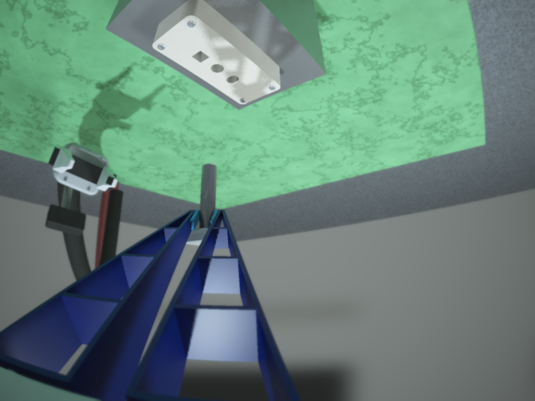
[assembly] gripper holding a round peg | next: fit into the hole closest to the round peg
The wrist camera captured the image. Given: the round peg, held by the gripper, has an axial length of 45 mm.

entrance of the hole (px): (217, 68)
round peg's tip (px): (209, 165)
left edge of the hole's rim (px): (210, 68)
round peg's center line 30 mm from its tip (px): (207, 216)
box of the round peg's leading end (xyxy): [203, 163, 215, 168]
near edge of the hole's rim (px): (217, 64)
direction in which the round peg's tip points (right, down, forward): [-0.01, -0.96, 0.27]
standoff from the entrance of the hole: 73.3 mm
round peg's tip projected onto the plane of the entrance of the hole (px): (217, 68)
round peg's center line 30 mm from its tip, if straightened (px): (207, 216)

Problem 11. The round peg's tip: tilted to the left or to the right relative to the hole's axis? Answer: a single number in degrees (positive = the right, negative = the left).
0.0
